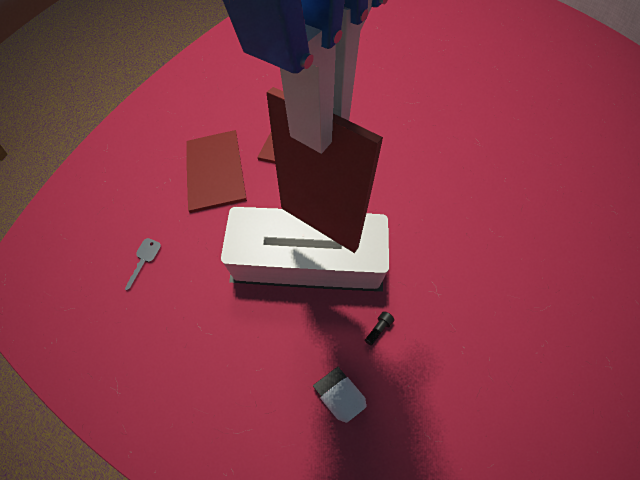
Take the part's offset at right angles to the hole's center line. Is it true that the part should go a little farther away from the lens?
Yes
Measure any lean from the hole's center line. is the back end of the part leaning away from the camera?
yes
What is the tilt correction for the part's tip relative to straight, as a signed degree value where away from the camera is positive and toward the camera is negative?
+4°
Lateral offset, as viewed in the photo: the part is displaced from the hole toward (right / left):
Right
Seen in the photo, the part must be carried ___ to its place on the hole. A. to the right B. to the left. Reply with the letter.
B
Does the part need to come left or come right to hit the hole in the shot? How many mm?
Left, 12.0 mm
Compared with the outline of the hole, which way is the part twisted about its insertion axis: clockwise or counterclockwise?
It's twisted clockwise.
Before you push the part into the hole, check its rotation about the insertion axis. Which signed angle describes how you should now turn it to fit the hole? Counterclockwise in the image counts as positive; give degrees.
+32°
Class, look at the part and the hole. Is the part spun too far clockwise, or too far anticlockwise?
clockwise
